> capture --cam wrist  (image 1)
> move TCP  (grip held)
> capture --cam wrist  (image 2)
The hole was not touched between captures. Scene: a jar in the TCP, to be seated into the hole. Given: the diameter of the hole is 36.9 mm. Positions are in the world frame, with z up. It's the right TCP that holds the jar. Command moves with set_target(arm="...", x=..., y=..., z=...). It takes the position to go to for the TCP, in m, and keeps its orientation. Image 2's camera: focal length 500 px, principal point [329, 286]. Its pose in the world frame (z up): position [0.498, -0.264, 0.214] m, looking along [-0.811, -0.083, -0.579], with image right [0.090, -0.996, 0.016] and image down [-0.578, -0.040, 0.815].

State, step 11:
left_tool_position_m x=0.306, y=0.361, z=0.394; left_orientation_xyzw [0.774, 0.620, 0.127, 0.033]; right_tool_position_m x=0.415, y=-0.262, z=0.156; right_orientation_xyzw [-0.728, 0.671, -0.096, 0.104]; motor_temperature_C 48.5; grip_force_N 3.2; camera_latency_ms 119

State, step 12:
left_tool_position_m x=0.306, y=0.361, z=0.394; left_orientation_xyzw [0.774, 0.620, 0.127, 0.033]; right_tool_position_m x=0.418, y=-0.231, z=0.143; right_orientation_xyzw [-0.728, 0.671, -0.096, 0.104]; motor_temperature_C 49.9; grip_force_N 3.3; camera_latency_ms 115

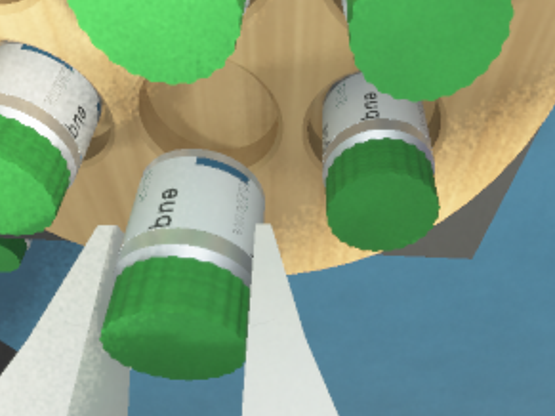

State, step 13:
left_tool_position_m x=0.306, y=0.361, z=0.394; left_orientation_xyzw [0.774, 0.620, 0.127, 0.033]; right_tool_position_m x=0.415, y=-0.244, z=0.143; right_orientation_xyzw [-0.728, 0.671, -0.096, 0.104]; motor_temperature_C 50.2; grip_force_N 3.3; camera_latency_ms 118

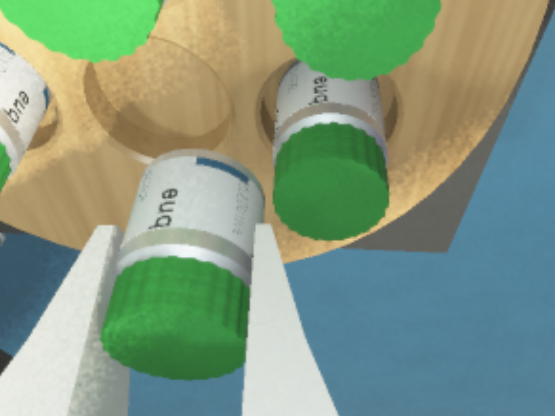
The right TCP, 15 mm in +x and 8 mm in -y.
set_target(arm="right", x=0.430, y=-0.252, z=0.143)
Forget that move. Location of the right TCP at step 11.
x=0.415, y=-0.262, z=0.156
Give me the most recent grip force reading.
3.3 N
